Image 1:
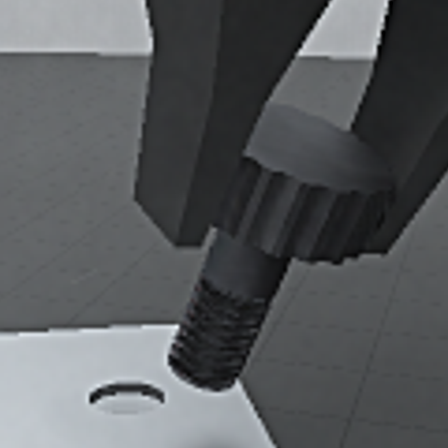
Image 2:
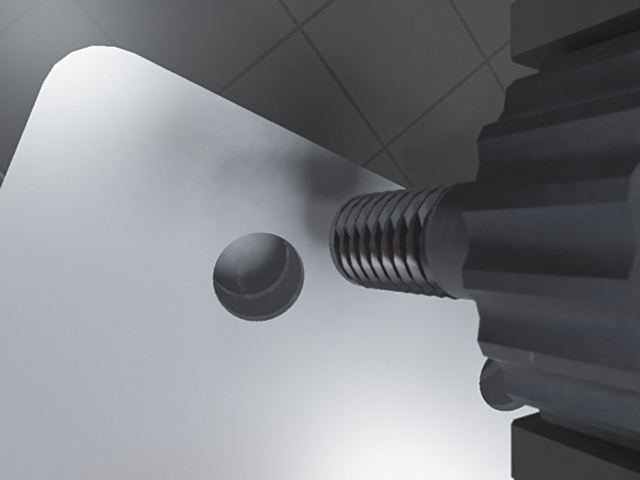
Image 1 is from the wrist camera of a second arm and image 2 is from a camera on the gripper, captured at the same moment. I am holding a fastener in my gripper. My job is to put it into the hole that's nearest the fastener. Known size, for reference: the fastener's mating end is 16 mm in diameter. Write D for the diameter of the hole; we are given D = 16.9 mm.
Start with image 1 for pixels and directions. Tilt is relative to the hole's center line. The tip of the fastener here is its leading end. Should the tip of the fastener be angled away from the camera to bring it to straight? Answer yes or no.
no

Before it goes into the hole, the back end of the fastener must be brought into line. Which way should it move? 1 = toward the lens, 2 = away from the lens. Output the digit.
2

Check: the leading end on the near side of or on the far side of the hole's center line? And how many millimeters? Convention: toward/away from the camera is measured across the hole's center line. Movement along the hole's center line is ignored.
9 mm to the near side

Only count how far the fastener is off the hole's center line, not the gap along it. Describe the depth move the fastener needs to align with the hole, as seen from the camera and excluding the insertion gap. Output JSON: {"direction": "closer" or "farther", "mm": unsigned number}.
{"direction": "farther", "mm": 9}

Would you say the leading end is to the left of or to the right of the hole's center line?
right

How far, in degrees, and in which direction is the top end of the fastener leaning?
18° to the right

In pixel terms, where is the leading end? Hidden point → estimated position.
(201, 369)

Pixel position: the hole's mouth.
(127, 397)

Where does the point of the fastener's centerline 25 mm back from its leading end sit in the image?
(244, 267)

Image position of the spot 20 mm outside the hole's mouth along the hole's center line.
(125, 312)

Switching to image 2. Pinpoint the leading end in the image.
(365, 240)

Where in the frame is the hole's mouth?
(259, 277)

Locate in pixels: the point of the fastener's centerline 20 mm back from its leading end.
(456, 240)

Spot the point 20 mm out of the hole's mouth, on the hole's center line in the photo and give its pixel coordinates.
(279, 313)

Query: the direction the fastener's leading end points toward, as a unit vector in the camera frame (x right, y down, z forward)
[-0.55, 0.00, 0.84]

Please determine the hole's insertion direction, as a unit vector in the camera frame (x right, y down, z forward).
[-0.26, -0.19, 0.95]

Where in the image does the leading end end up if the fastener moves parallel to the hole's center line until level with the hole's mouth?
(346, 230)

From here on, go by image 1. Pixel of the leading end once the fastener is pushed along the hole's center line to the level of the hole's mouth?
(200, 415)

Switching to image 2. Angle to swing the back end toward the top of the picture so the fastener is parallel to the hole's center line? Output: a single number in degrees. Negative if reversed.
-9

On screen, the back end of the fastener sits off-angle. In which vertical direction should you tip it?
Down

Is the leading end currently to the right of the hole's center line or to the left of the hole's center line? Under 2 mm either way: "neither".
right
